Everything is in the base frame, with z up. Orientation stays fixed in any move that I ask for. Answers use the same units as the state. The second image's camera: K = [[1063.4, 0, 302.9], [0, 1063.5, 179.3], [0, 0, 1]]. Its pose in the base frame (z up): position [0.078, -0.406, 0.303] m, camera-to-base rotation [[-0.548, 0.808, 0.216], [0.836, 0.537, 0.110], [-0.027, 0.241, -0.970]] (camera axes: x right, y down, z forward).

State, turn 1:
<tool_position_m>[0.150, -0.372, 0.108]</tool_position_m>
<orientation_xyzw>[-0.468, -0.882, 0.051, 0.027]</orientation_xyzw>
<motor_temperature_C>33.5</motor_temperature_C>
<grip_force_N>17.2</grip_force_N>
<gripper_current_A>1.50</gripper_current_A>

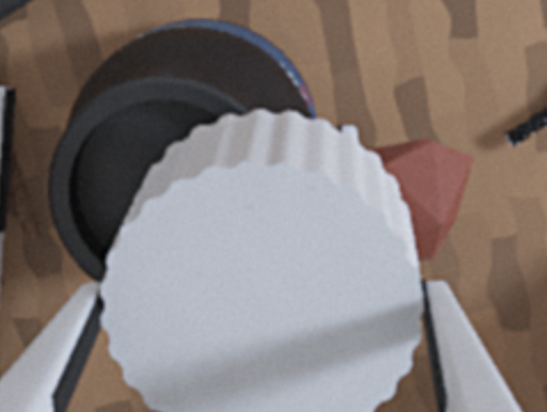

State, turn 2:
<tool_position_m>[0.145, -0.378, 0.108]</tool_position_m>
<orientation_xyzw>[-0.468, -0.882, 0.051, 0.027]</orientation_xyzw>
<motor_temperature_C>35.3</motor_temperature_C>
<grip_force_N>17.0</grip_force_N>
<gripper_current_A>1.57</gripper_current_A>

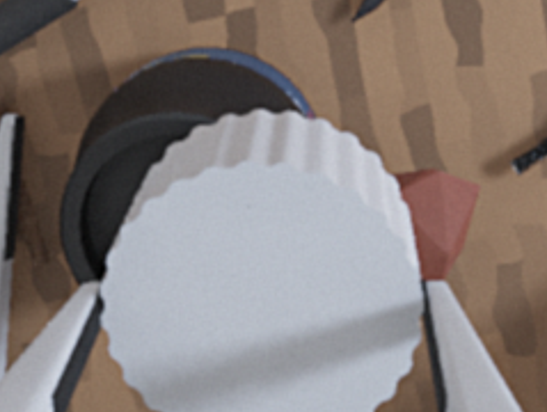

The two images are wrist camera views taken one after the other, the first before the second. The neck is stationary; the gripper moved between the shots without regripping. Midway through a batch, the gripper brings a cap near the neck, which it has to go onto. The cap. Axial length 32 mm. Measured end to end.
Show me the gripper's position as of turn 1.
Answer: [0.150, -0.372, 0.108]
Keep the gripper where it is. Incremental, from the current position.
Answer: [0.000, 0.000, 0.000]
